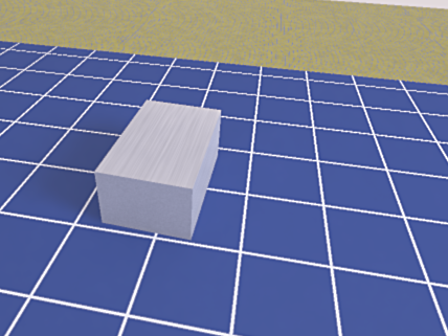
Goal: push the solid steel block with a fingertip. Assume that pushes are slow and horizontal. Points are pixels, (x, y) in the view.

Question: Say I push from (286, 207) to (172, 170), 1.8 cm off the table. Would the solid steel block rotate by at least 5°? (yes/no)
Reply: yes
